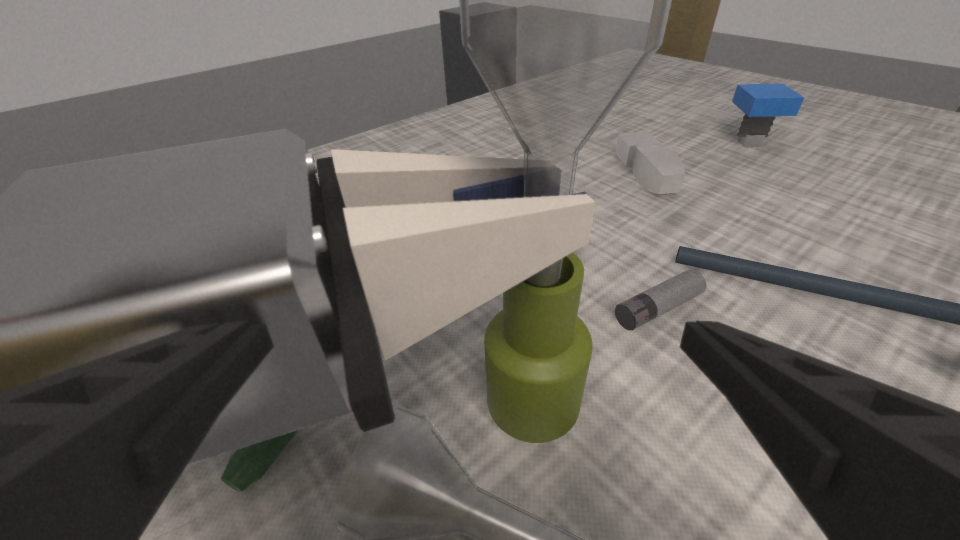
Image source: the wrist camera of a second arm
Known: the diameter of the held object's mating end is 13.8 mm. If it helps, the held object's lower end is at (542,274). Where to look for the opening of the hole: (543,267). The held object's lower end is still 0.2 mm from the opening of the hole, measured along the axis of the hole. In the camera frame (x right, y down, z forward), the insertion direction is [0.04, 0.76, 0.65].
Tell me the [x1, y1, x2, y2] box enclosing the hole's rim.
[512, 248, 573, 288]
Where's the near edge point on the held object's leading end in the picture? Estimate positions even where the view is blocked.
(541,285)
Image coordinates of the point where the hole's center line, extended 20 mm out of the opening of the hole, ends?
(547,214)
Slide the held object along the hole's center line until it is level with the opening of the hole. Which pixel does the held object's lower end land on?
(542,274)
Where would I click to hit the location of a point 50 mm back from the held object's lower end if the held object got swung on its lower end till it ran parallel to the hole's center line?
(554,114)
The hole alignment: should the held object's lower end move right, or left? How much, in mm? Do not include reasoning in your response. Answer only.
0.0 mm
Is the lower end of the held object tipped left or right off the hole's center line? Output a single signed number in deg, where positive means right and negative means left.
0
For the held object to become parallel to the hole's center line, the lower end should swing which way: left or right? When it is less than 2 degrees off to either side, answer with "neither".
neither
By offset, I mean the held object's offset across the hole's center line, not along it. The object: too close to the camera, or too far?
Too close
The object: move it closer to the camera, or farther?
Farther
